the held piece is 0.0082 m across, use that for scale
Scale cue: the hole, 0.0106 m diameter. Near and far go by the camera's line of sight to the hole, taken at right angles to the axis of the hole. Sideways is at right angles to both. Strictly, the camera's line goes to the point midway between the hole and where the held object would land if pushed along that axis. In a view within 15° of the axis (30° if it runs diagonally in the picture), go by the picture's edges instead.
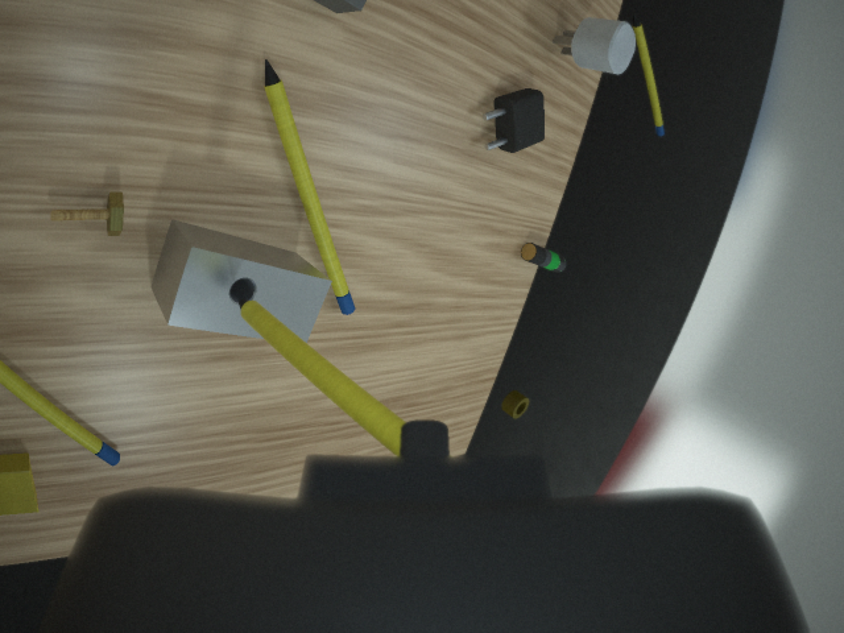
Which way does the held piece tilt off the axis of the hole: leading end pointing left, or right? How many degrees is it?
5 degrees left
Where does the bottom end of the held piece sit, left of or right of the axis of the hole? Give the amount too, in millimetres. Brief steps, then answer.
Leading end at x=238, y=299, hole at x=242, y=291
Gap along the axis ≈ 6.5 mm
Pushed straight in, it lands at x=233, y=292
Its miss has a component of 8.4 px left
Scale that way ≈ 2.5 px/mm
Offset = 8.4 / 2.5 = 3.4 mm
Answer: 3.4 mm left
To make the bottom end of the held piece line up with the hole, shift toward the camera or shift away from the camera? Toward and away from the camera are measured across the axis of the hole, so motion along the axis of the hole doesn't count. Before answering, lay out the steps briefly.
Leading end at x=238, y=299, hole at x=242, y=291
Gap along the axis ≈ 6.5 mm
Pushed straight in, it lands at x=233, y=292
Its miss has a component of 5.7 px toward the camera
Scale that way ≈ 2.13 px/mm
Offset = 5.7 / 2.13 = 2.7 mm
Answer: Away
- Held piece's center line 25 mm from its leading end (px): x=267, y=326
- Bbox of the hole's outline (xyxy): [230, 279, 255, 303]
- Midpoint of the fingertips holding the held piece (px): x=424, y=449
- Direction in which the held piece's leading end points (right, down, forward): [-0.69, -0.39, 0.61]
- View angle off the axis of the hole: 32 degrees
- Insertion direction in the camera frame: [-0.63, -0.44, 0.64]
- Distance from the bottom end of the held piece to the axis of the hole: 4.3 mm
